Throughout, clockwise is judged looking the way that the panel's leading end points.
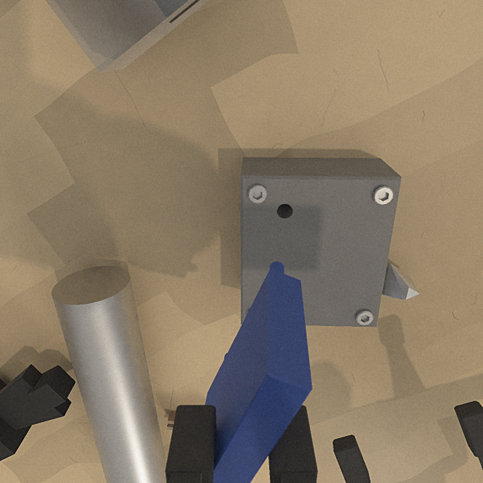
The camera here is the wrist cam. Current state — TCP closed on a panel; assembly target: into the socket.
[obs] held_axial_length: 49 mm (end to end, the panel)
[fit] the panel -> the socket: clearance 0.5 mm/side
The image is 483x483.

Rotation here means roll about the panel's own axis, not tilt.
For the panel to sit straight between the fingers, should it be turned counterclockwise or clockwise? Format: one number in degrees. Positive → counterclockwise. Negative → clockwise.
22

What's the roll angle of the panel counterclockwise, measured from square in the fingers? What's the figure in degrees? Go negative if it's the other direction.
-22
